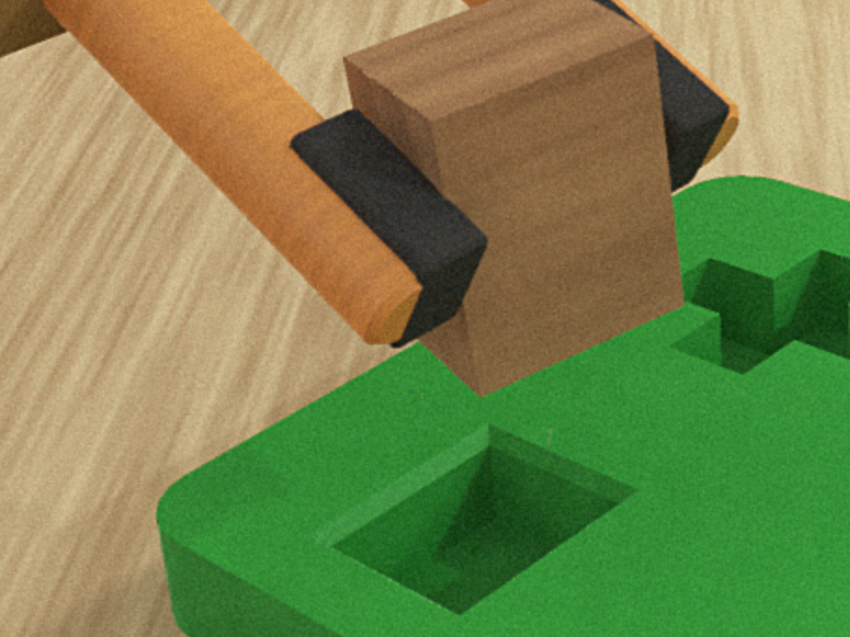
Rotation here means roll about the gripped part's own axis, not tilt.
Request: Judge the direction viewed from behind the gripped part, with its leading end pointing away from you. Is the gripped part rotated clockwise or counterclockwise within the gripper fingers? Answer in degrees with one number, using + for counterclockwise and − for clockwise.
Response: -17

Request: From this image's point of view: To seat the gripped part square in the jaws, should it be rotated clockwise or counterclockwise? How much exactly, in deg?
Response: 17° counterclockwise

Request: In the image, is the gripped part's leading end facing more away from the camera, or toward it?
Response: away

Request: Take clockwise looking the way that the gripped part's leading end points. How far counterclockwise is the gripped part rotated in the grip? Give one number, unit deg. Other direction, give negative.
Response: -17

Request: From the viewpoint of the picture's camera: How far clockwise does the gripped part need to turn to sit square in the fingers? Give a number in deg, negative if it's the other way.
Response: -17
